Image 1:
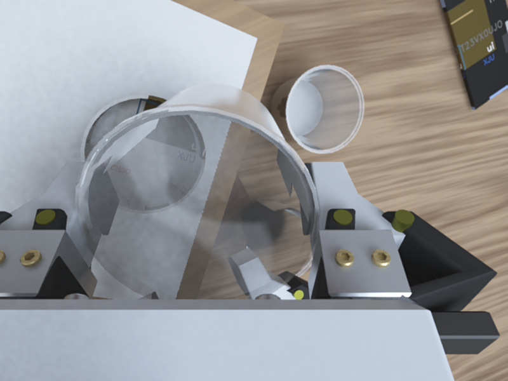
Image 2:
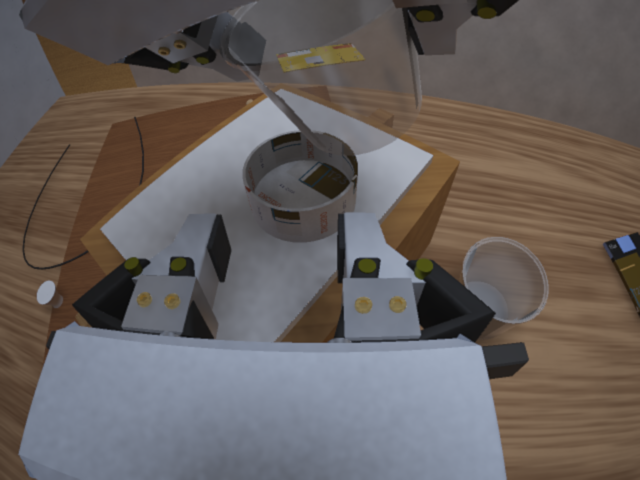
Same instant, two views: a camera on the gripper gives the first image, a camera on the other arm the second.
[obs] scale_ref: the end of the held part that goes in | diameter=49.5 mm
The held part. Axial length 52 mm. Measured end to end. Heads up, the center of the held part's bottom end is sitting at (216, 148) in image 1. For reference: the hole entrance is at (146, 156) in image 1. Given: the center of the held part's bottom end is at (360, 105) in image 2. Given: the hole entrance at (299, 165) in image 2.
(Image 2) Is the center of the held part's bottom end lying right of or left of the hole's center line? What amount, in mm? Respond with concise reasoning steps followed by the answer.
Leading end at (360, 105), hole at (299, 165)
Gap along the axis ≈ 34.7 mm
Pushed straight in, it lands at (357, 167)
Its miss has a component of 57.5 px right
Scale that way ≈ 2.14 px/mm
Offset = 57.5 / 2.14 = 26.9 mm
So: 26.9 mm right
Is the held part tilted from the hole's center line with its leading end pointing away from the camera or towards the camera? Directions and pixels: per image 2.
away
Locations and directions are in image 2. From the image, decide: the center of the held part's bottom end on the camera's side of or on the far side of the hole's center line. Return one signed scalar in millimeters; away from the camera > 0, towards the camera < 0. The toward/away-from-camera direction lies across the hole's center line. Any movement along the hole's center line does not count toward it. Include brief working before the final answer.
Leading end at (360, 105), hole at (299, 165)
Gap along the axis ≈ 34.7 mm
Pushed straight in, it lands at (357, 167)
Its miss has a component of 2.6 px towards the camera
Scale that way ≈ 1.48 px/mm
Offset = 2.6 / 1.48 = 1.8 mm
So: -1.8
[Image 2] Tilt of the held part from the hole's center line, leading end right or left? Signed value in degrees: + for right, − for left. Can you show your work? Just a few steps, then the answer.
Leading end at (360, 105)
30 mm back along its center line: (333, 49)
If it were straight, that would be at (363, 38)
The difference has a component of 30.9 px left
At about 2.91 px/mm, that's 30.9 / 2.91 = 10.6 mm
Its rear end leans asin(10.6 / 30) = 21° that way, so its leading end points right
So: 21
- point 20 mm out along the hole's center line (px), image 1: (147, 163)
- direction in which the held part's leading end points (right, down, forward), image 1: [0.00, -0.49, 0.87]
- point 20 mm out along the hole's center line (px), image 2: (296, 133)
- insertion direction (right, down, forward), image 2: [0.02, 0.56, 0.83]
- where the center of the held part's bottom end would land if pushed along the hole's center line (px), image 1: (201, 138)
